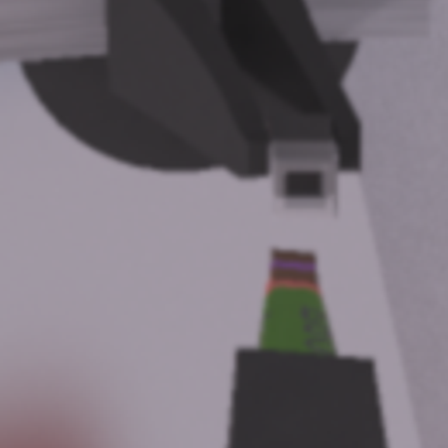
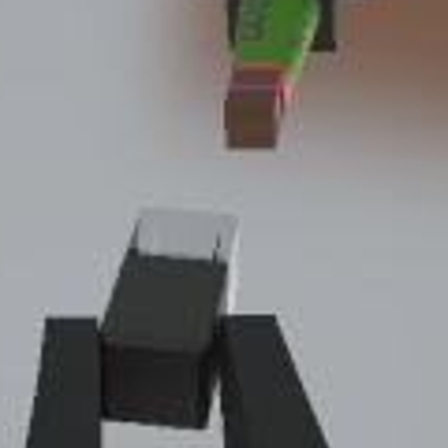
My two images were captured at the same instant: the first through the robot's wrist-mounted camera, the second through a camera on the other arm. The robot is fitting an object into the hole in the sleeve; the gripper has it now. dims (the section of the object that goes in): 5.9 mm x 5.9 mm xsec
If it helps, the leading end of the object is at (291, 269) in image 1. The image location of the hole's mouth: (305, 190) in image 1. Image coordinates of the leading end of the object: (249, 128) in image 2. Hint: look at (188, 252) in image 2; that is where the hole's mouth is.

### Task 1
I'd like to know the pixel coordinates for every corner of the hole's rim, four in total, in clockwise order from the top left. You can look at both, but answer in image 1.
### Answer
(285, 171), (326, 171), (325, 208), (284, 208)
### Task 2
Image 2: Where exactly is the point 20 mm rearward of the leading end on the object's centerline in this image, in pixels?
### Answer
(266, 60)
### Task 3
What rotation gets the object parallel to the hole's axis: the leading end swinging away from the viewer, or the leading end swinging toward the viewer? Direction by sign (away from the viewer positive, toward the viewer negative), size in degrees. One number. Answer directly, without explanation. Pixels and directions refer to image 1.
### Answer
-1
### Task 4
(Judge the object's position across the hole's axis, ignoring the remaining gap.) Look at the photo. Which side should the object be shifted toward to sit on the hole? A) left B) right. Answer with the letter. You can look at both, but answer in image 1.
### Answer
B
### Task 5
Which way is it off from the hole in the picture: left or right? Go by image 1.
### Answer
Left
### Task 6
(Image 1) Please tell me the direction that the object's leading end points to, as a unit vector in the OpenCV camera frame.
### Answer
[0.01, -0.57, 0.82]
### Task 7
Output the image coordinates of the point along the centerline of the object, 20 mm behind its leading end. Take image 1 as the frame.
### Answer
(294, 333)
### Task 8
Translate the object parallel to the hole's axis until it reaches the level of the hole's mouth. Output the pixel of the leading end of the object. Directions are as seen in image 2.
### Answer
(219, 254)
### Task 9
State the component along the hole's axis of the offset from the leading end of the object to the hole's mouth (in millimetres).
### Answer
29.9
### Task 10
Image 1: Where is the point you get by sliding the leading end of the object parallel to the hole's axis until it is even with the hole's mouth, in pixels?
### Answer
(284, 190)
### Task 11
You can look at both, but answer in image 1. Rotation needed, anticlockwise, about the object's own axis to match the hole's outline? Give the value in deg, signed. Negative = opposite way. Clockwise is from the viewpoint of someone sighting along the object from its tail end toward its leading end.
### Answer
5
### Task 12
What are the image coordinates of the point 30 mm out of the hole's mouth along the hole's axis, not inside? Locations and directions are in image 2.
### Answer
(222, 126)
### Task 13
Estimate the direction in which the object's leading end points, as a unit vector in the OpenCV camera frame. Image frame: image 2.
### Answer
[-0.20, 0.58, -0.79]
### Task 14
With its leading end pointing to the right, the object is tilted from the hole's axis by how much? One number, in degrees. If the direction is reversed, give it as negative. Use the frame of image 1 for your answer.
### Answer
1
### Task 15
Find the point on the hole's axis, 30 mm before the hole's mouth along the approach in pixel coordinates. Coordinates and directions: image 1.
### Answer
(314, 269)
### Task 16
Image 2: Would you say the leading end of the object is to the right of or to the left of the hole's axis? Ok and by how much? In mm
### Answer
3.1 mm right
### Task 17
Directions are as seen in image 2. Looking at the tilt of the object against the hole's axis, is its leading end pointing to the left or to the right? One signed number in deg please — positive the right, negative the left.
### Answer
0
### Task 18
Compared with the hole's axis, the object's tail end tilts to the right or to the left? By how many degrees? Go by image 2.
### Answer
0°
